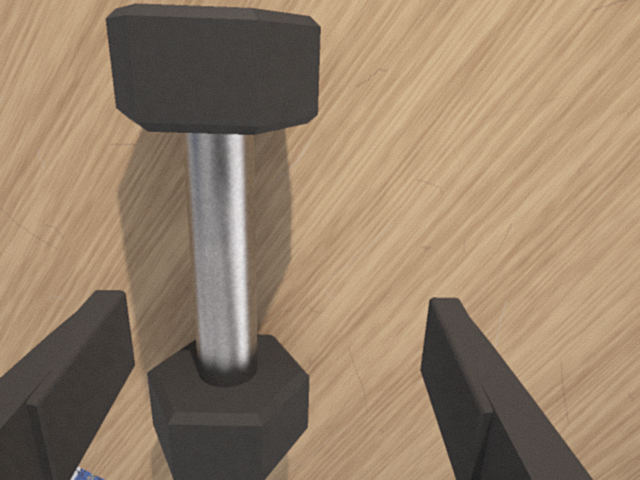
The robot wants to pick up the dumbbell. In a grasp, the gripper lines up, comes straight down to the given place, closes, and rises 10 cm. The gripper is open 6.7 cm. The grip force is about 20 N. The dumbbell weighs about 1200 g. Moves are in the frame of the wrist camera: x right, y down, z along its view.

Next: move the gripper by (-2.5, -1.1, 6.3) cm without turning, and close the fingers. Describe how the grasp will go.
It slips out of the fingers as they lift.

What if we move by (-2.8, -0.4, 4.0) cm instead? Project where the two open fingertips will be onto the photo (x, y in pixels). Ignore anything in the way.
(90, 293) and (306, 298)

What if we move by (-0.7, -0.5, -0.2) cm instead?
(98, 306) and (395, 312)

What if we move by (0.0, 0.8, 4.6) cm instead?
(186, 328) and (393, 333)

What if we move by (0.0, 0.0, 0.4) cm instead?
(138, 326) and (420, 332)

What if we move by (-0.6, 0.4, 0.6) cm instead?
(114, 341) and (392, 347)

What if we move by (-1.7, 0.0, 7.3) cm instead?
(160, 293) and (337, 297)

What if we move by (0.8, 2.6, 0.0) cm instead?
(166, 442) and (458, 447)

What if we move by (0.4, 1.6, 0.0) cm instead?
(147, 398) and (439, 403)
